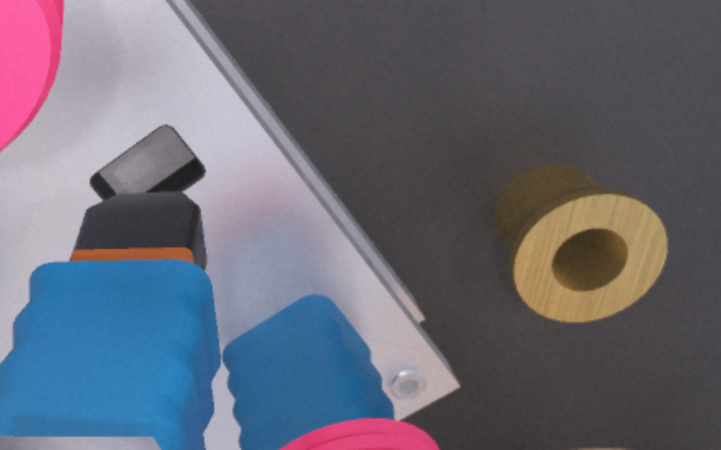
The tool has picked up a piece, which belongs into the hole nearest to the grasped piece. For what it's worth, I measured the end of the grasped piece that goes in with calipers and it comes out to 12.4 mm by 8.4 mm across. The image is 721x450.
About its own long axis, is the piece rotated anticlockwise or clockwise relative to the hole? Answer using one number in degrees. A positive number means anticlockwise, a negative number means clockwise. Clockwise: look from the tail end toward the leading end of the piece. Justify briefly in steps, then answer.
Across its leading end, its midline runs from [117, 213] to [187, 210]
Matched to the hole, that would run from [124, 227] to [180, 196]
So it's rolled about 29° clockwise
So: -29
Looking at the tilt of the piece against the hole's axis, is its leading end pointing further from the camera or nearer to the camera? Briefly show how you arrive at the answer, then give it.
Leading end at [152, 212]
30 mm back along its center line: [105, 401]
If it were straight, that would be at [170, 358]
The difference has a component of 42.5 px further from the camera
At about 9.35 px/mm, that's 42.5 / 9.35 = 4.5 mm
Its tail end leans asin(4.5 / 30) = 9° that way, so its leading end points nearer to the camera
So: nearer
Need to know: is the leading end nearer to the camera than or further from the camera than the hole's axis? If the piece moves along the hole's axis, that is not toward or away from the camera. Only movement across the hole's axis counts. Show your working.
Leading end at [152, 212], hole at [147, 176]
Gap along the axis ≈ 24.4 mm
Pushed straight in, it lands at [142, 132]
Its miss has a component of 44.5 px nearer to the camera
Scale that way ≈ 7.06 px/mm
Offset = 44.5 / 7.06 = 6.3 mm
So: nearer
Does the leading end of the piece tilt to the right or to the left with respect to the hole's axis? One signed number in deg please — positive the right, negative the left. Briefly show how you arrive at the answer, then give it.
Leading end at [152, 212]
30 mm back along its center line: [105, 401]
If it were straight, that would be at [170, 358]
The difference has a component of 70.2 px to the left
At about 11.28 px/mm, that's 70.2 / 11.28 = 6.2 mm
Its tail end leans asin(6.2 / 30) = 12° that way, so its leading end points to the right
So: 12
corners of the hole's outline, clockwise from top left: [88, 180], [167, 124], [206, 172], [128, 226]
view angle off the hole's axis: 24 deg
